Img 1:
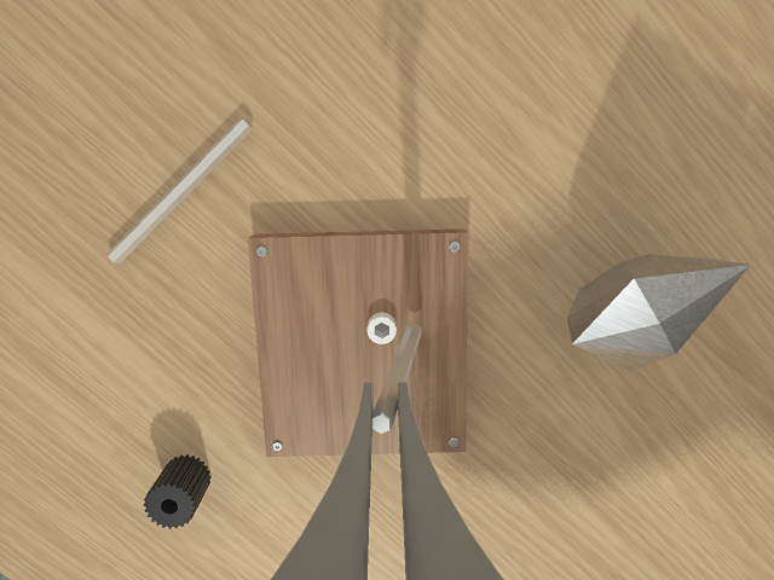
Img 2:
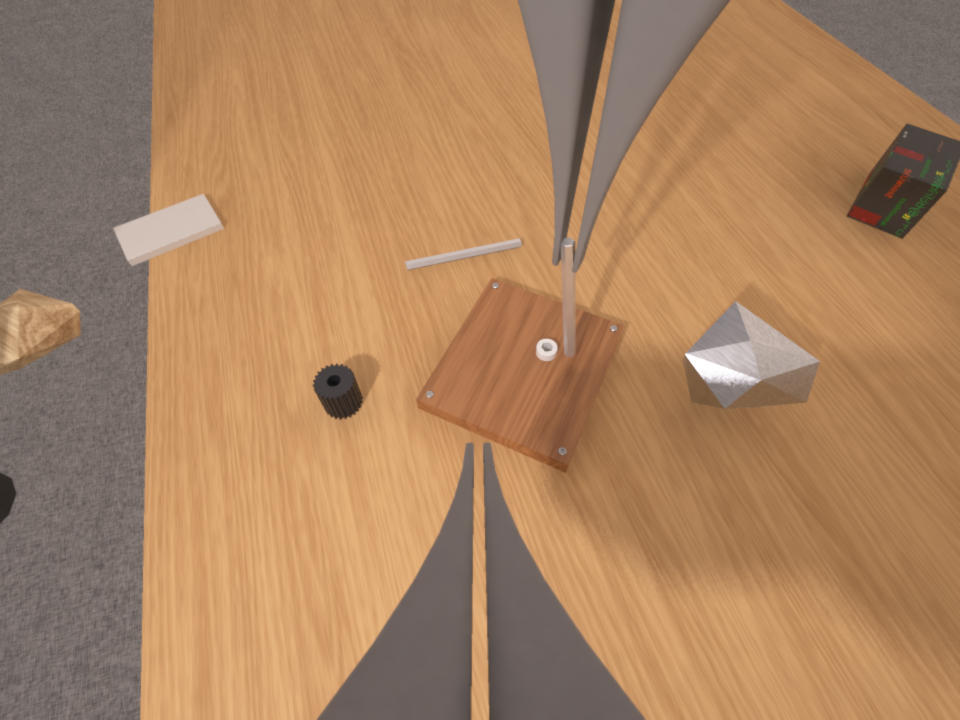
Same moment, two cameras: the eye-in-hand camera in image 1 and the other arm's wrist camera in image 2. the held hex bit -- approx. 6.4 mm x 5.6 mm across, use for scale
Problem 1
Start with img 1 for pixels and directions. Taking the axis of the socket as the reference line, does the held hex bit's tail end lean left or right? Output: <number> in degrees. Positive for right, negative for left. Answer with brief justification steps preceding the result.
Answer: Tip at [414, 329]
50 mm back along its center line: [396, 378]
If it were straight, that would be at [422, 378]
The difference has a component of 25.4 px left
At about 3.11 px/mm, that's 25.4 / 3.11 = 8.2 mm
Its tail end leans asin(8.2 / 50) = 9° that way, so its tip points right
Answer: -9
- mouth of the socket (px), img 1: [381, 330]
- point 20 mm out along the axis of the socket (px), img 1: [381, 347]
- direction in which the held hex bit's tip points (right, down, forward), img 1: [0.16, -0.25, 0.96]
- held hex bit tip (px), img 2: [569, 353]
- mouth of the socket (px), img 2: [547, 346]
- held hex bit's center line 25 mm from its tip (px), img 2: [569, 324]
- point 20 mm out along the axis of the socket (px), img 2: [551, 325]
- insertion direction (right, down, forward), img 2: [0.00, 0.55, 0.84]
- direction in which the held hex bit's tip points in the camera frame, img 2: [0.15, 0.59, 0.79]
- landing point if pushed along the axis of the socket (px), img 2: [569, 354]
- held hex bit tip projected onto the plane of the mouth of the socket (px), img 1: [414, 328]
